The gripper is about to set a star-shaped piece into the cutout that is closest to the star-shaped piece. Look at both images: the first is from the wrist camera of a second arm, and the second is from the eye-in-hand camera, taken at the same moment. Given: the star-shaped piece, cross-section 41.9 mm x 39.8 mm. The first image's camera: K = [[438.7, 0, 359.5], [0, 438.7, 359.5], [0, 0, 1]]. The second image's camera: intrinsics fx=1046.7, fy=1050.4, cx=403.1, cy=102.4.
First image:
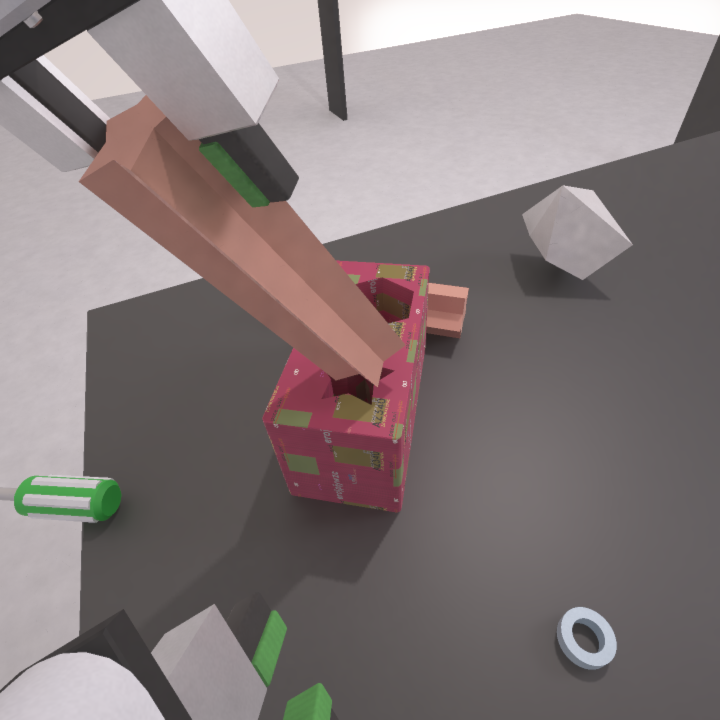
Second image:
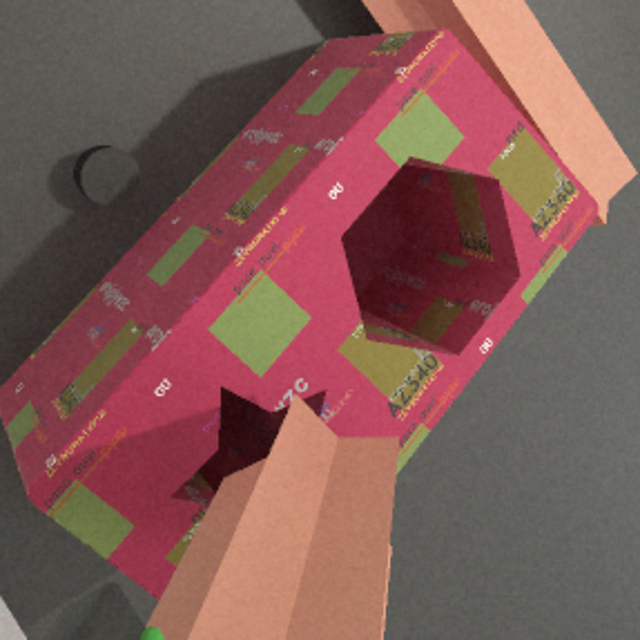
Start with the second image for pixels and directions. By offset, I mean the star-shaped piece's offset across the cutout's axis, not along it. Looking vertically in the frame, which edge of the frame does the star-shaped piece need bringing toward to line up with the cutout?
The top edge

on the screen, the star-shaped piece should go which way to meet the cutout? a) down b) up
b

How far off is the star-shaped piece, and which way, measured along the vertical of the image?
1.5 mm toward the bottom

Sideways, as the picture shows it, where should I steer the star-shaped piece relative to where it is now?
Further left

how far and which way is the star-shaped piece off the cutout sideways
8.5 mm right

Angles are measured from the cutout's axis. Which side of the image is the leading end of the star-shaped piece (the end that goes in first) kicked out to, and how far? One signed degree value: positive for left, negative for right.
-28°

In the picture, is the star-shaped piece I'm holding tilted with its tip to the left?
No

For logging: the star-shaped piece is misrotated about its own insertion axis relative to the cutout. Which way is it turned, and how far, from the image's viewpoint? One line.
clockwise 13 degrees
